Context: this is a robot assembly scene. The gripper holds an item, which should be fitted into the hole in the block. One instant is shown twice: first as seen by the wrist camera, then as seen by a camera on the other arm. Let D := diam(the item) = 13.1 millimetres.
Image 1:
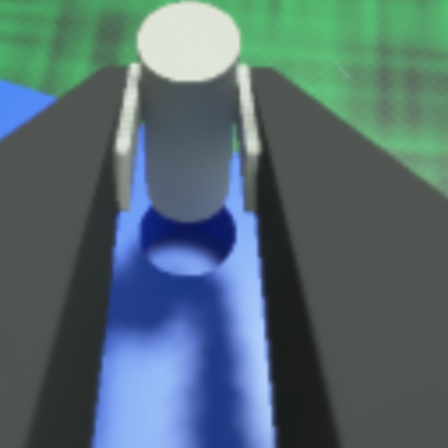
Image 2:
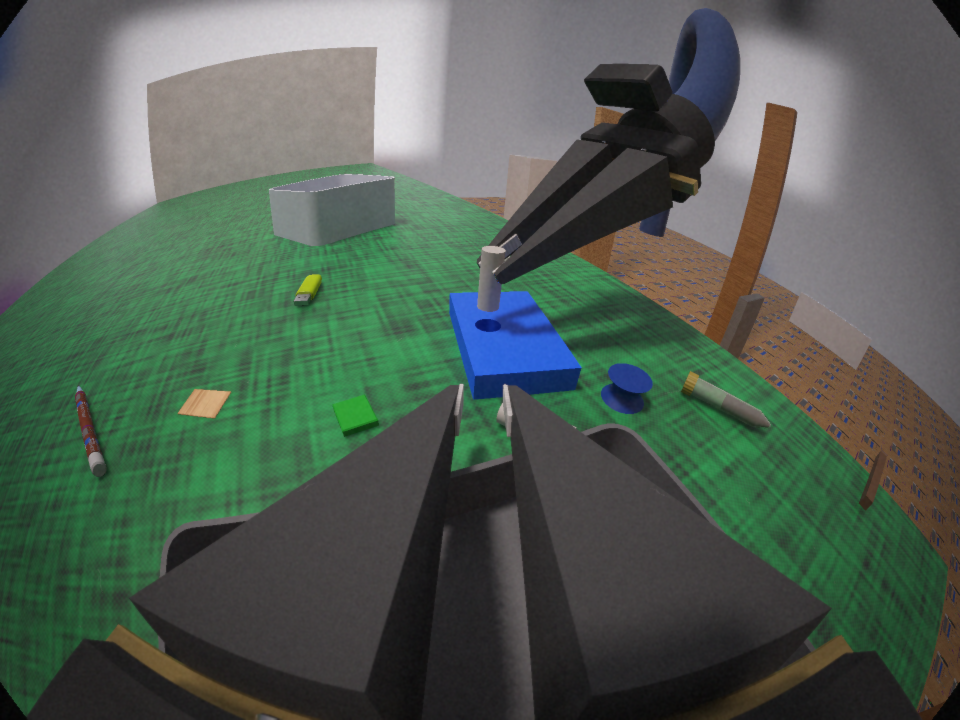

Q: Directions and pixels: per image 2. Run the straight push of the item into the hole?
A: Yes. It's lined up and straight, so push it straight in.
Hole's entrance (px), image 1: (187, 232)
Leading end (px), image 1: (187, 185)
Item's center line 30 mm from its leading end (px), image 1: (188, 68)
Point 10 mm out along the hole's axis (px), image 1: (188, 201)
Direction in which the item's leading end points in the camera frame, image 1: [0.00, 0.66, 0.75]
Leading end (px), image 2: (488, 306)
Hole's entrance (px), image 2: (488, 325)
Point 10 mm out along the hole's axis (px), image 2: (489, 310)
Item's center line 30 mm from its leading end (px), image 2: (492, 259)
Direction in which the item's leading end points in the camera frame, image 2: [-0.08, 0.81, 0.58]
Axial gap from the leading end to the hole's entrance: 13.0 mm
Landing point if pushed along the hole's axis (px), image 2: (486, 325)
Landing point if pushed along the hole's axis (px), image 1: (187, 225)
